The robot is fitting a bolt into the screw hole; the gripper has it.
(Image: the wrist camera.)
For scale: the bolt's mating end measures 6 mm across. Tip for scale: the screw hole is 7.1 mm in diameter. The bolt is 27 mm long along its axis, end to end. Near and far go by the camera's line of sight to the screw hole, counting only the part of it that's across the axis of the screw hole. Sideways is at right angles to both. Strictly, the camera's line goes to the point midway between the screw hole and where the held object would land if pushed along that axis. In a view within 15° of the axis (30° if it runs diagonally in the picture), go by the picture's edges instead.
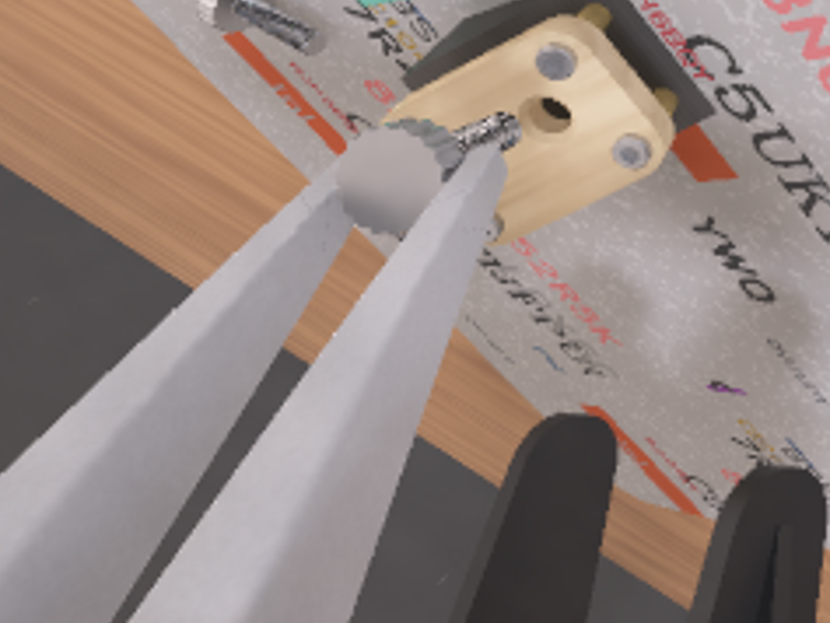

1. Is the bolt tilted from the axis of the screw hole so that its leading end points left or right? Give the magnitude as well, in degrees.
right, 14 degrees
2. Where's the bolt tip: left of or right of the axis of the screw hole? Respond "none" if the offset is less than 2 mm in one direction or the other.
left
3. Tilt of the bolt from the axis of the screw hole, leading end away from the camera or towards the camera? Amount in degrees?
away, 14 degrees
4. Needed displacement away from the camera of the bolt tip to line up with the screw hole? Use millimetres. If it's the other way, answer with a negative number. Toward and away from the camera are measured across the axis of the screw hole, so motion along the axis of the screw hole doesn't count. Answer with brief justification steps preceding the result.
Leading end at [504, 130], screw hole at [546, 120]
Gap along the axis ≈ 10.4 mm
Pushed straight in, it lands at [534, 94]
Its miss has a component of 14.6 px towards the camera
Scale that way ≈ 4.97 px/mm
Offset = 14.6 / 4.97 = 2.9 mm
Answer: 2.9
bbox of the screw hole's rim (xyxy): [525, 102, 568, 137]
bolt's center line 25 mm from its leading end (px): [401, 175]
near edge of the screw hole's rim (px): [558, 106]
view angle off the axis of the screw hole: 41 degrees
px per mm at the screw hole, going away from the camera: 4.9
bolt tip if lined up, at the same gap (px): [517, 156]
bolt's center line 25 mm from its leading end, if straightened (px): [414, 235]
